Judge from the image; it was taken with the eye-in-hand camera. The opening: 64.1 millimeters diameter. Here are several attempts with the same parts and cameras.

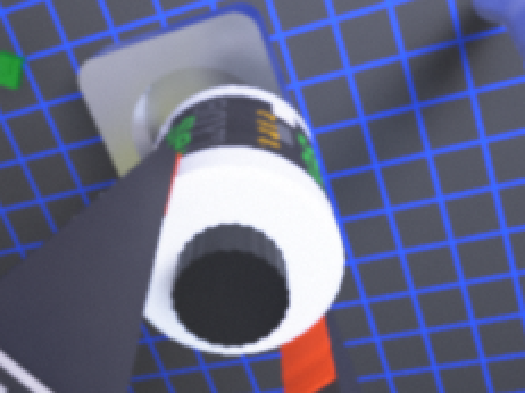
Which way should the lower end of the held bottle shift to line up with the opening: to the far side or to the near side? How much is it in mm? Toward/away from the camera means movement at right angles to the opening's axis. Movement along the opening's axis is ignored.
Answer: far side, 9 mm
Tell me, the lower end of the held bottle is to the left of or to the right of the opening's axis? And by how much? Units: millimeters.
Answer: right, 16 mm
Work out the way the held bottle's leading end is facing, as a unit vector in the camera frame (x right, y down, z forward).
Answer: [0.02, -0.31, 0.95]

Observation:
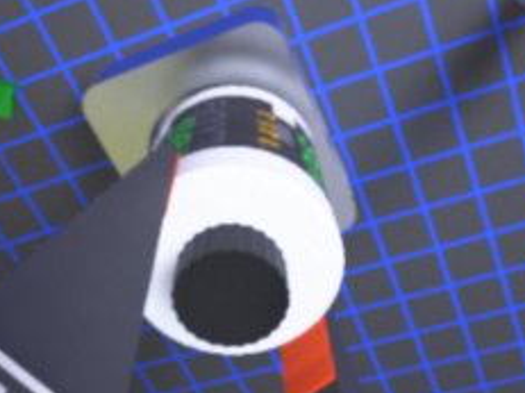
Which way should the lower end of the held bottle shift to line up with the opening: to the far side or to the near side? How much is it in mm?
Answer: far side, 3 mm
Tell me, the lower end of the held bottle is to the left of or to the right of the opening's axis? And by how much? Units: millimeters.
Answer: right, 3 mm
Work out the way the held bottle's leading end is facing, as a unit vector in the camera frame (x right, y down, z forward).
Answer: [0.02, -0.31, 0.95]

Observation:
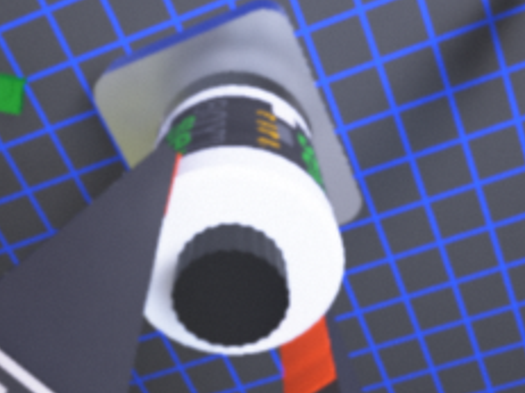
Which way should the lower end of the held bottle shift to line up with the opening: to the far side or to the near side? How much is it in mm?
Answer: 0 mm
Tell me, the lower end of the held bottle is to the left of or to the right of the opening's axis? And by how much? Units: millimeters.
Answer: 0 mm
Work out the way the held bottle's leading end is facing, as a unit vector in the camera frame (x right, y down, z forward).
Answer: [0.02, -0.31, 0.95]

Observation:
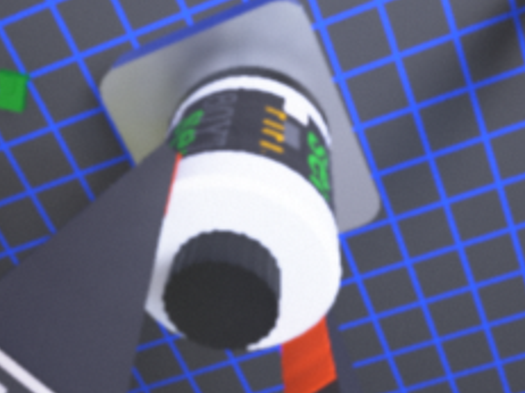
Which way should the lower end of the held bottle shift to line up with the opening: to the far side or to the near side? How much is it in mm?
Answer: 0 mm
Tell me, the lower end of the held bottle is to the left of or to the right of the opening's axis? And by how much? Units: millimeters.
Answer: 0 mm
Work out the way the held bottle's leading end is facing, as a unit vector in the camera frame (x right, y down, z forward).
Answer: [0.12, -0.39, 0.91]

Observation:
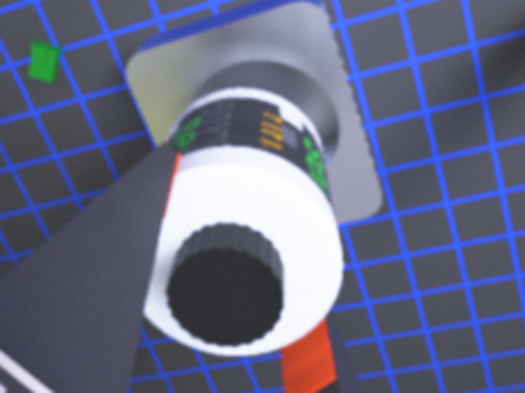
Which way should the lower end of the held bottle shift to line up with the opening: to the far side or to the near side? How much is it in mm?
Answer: near side, 5 mm
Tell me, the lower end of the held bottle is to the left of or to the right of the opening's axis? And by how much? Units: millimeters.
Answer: left, 6 mm
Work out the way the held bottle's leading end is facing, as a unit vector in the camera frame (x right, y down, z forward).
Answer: [0.08, -0.29, 0.95]

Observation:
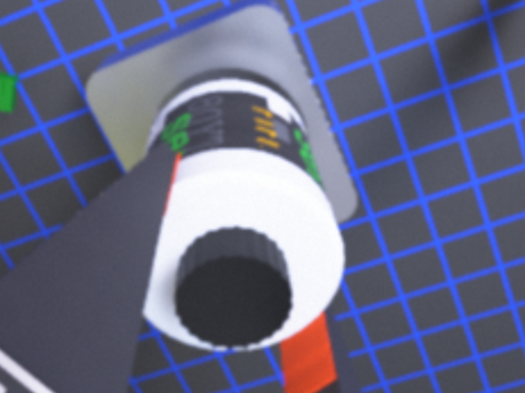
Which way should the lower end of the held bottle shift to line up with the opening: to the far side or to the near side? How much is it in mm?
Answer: far side, 1 mm
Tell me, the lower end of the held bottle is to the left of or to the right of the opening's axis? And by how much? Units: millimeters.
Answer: 0 mm
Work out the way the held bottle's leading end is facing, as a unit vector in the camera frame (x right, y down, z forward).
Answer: [-0.03, -0.36, 0.93]

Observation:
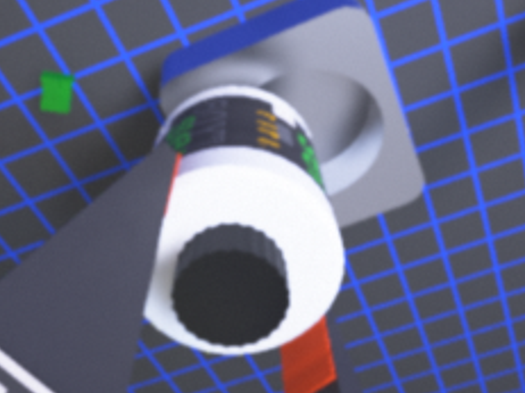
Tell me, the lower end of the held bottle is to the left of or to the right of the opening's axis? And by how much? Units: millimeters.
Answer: left, 29 mm
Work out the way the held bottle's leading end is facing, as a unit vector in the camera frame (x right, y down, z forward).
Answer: [0.02, -0.31, 0.95]
